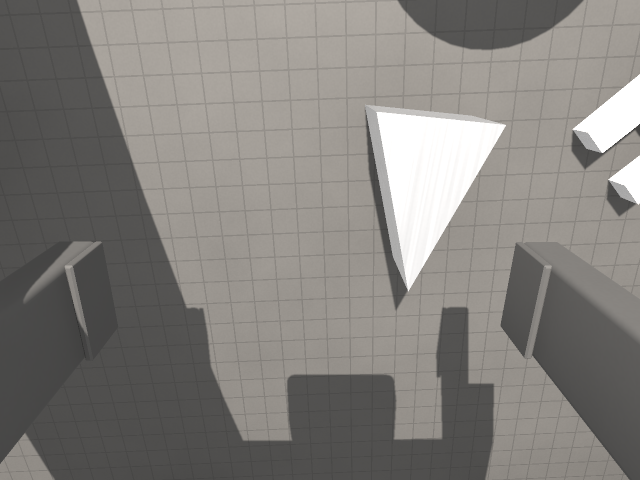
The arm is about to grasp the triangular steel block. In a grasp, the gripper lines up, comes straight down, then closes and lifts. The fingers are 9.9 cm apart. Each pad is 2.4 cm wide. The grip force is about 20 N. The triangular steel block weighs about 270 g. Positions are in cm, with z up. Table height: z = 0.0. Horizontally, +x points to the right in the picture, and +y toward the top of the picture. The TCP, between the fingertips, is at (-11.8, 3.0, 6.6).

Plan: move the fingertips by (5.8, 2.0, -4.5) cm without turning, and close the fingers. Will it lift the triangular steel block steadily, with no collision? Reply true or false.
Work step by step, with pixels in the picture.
Open fingertips: (335, 168) and (629, 169)
Their height above the table: 2.0 cm
Way in: clear.
The fingers overlap it by 0.9 cm from their tips.
Width at the pads: 3.7 cm
Once gripped, the pads press on it head-on.
Weight: about 270 g
Center of mass: (418, 171), 0.3 cm horizontally from the middle of where it's gripped
The pads can hold that.
Answer: true
